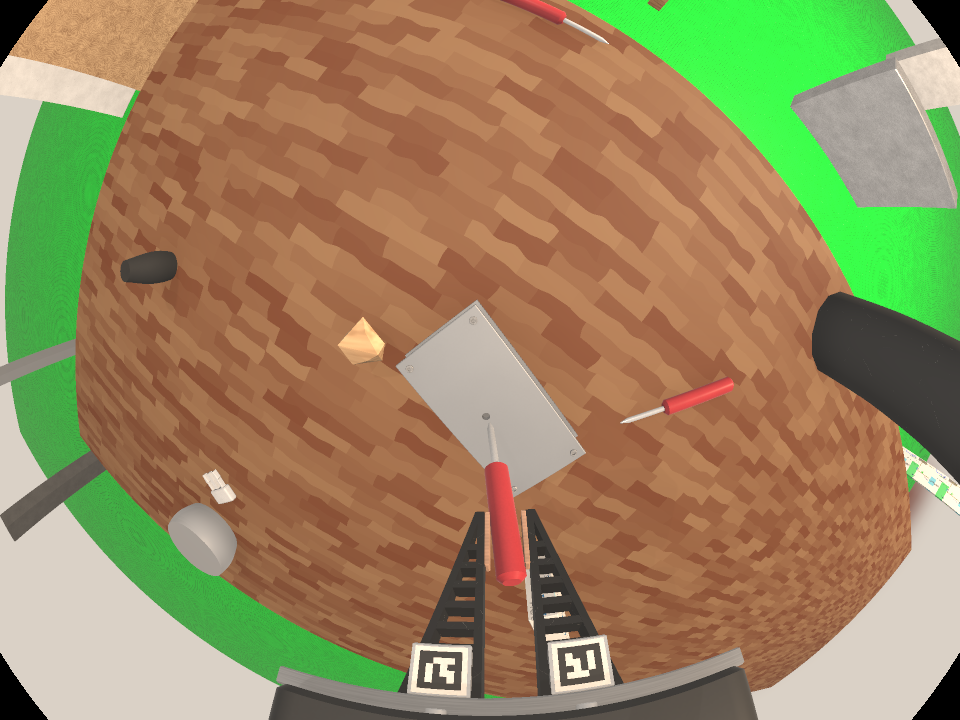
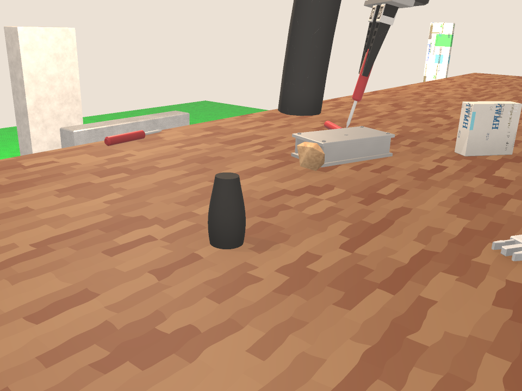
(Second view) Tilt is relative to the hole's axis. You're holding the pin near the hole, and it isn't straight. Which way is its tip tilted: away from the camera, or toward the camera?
toward
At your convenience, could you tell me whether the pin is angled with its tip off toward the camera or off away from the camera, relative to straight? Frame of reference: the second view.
Toward
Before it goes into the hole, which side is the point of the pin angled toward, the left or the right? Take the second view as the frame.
It's angled toward the left.
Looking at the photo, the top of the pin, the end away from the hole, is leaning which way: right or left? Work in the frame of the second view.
right
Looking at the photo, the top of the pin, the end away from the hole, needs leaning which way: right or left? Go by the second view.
left
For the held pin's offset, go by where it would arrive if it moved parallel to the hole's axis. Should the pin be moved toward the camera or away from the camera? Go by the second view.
toward the camera
